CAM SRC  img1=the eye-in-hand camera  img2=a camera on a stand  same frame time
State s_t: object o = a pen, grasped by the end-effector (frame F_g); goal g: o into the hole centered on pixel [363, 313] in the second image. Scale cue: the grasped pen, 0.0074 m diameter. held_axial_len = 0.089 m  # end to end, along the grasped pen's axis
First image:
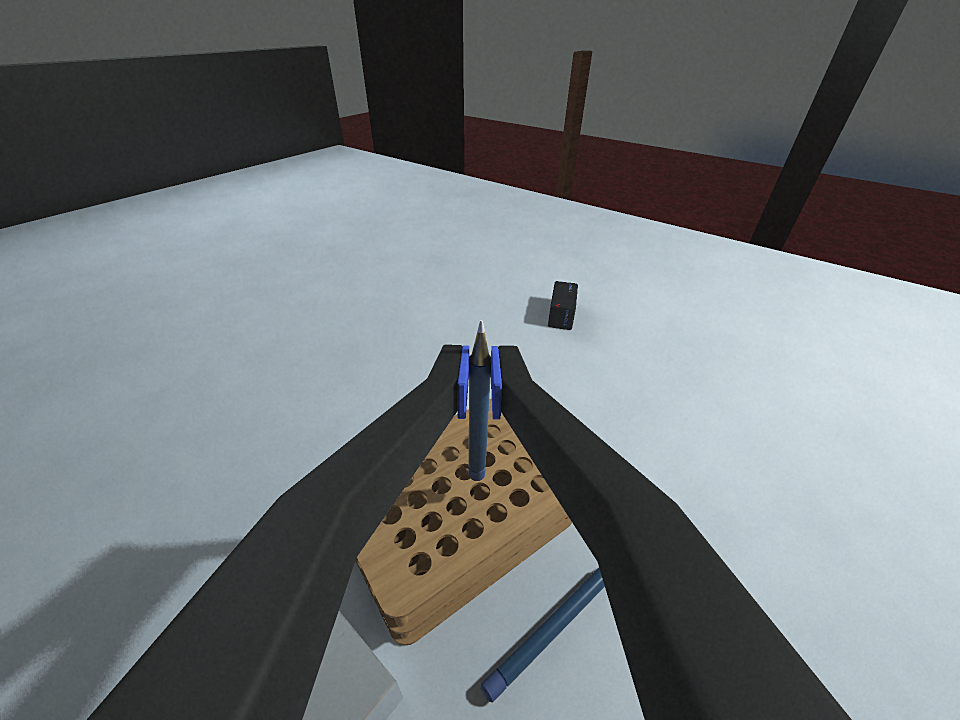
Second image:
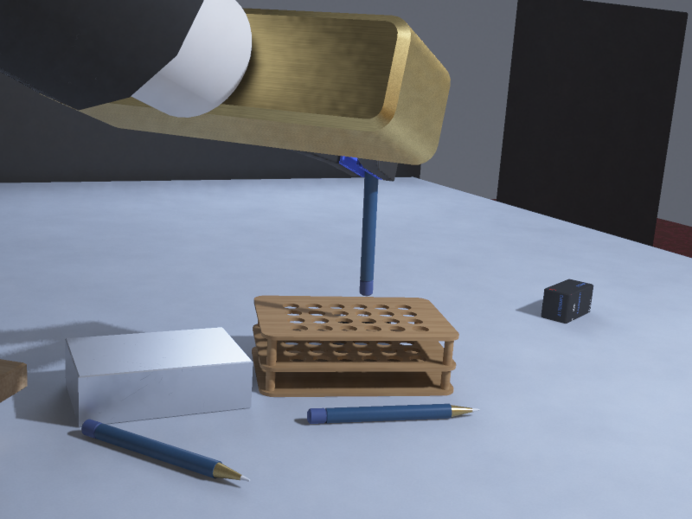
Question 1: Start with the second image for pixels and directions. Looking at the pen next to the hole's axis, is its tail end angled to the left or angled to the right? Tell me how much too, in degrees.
Left, 1 degree

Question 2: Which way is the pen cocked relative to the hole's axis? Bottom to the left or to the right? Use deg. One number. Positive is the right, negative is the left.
1

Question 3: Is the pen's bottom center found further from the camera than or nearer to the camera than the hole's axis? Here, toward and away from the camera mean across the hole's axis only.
Nearer

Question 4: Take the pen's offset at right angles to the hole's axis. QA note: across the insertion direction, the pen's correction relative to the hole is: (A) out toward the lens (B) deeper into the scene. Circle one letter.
B

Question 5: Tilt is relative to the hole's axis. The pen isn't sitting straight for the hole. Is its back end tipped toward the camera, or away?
Toward

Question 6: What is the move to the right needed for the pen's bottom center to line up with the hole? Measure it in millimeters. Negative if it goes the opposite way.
-0.8

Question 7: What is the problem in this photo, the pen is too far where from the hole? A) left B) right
B
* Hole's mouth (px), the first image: (464, 471)
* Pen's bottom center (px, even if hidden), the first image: (476, 474)
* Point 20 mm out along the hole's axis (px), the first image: (463, 446)
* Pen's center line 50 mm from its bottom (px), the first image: (478, 403)
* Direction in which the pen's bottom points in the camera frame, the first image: [-0.02, 0.71, 0.70]
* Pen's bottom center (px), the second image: (366, 294)
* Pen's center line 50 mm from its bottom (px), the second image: (370, 205)
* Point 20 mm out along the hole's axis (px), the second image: (365, 279)
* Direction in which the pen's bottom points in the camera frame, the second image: [-0.04, 0.95, 0.31]
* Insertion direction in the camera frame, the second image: [-0.07, 0.97, 0.24]
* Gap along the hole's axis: 15.2 mm
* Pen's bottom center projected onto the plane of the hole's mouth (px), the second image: (364, 321)
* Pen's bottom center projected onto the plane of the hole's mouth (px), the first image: (476, 493)

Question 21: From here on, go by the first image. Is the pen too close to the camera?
Yes.

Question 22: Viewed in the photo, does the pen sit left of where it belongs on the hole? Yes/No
No

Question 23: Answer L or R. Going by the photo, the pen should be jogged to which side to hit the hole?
L
